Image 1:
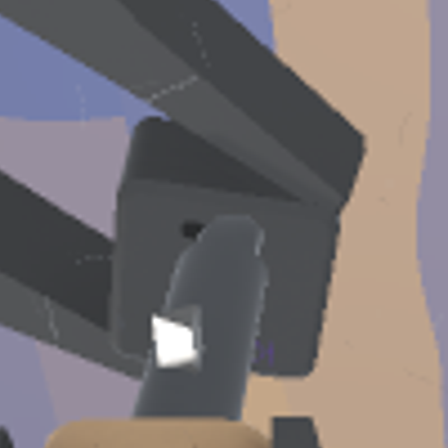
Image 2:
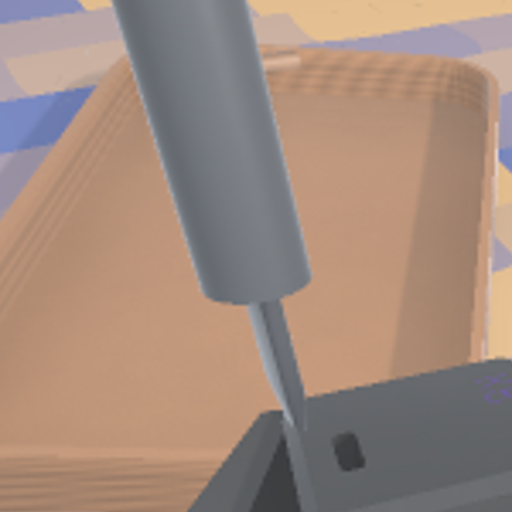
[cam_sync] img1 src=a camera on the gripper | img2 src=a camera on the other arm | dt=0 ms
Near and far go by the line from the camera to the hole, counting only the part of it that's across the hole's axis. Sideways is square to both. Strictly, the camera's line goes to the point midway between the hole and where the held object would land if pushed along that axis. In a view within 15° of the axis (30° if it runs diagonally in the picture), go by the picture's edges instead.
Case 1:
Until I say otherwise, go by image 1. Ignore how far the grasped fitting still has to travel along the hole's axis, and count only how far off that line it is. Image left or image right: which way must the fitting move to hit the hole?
Image left

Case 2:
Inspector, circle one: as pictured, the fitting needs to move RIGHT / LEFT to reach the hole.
Left

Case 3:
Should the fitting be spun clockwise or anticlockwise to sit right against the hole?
clockwise

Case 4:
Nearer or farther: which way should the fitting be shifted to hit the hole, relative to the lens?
Farther

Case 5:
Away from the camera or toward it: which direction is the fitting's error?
Toward the camera.

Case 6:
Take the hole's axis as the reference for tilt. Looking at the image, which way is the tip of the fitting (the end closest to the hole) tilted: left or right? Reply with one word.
right

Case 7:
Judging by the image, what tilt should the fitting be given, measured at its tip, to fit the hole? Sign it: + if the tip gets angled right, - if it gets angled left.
-4°
